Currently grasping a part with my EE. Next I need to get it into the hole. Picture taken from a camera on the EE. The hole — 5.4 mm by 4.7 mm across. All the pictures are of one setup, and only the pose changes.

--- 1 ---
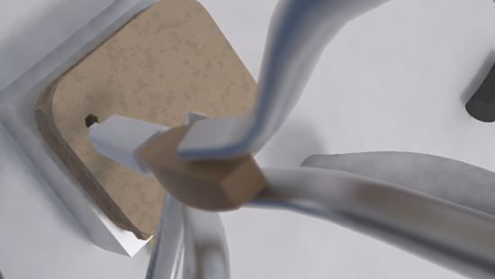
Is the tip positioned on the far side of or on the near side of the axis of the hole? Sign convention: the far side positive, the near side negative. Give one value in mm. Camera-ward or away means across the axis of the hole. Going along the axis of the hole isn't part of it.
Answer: -5.9

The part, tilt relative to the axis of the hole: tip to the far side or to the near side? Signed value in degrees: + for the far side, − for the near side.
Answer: 7

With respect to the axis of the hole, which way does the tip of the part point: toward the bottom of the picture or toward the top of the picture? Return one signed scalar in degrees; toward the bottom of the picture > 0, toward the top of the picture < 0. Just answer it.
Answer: -8

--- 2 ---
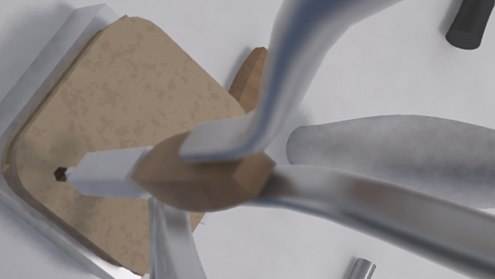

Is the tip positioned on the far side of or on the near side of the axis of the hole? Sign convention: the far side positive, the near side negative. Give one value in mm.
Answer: 0.0

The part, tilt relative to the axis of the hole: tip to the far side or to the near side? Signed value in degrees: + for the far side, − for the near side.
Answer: 0

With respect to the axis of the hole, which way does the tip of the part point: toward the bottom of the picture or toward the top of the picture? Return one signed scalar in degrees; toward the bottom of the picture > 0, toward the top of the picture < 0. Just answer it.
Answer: 0

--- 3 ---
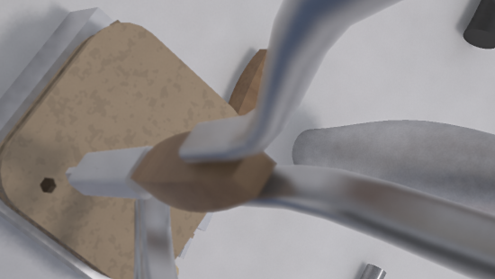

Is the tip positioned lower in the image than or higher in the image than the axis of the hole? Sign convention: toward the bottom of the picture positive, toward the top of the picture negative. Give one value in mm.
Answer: -3.6

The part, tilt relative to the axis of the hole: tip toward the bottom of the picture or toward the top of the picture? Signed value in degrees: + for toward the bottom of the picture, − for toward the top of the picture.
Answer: 1

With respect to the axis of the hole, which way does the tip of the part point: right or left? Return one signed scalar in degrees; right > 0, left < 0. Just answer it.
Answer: -2

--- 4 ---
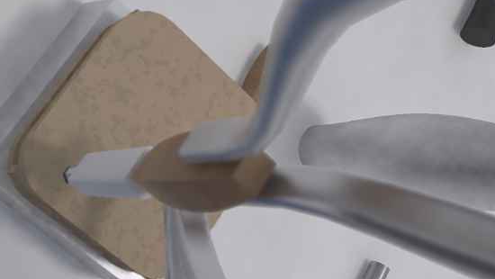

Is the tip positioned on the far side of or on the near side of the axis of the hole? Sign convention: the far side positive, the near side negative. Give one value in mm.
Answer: 0.2

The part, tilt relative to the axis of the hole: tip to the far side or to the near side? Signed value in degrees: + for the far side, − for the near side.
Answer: 0

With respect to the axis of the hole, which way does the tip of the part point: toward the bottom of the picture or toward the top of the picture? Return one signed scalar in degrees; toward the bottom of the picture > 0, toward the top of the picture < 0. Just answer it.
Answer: 0

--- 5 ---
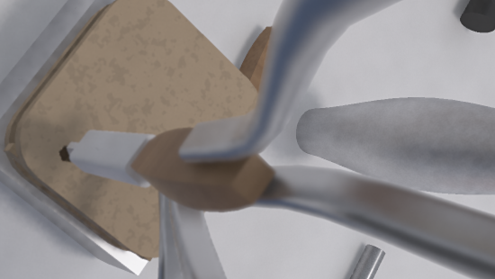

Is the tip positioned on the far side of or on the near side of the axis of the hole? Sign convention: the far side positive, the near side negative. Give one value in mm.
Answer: 1.4

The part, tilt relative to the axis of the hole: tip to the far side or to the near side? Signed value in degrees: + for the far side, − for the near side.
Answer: 0

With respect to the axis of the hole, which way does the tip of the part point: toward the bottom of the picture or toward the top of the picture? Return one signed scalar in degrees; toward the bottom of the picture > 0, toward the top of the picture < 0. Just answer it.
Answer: -4

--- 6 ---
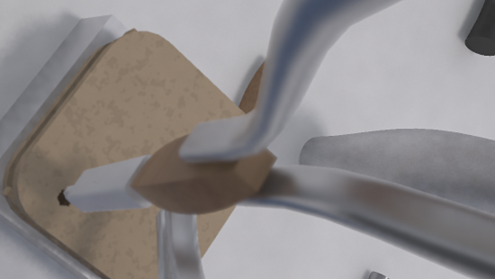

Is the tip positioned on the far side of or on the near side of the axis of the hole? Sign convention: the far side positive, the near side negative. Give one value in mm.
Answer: 1.2

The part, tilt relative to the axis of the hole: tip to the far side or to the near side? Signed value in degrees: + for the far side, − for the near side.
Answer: 0

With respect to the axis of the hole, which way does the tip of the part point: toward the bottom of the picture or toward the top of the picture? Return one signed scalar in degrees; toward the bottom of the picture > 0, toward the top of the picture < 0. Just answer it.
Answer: 5
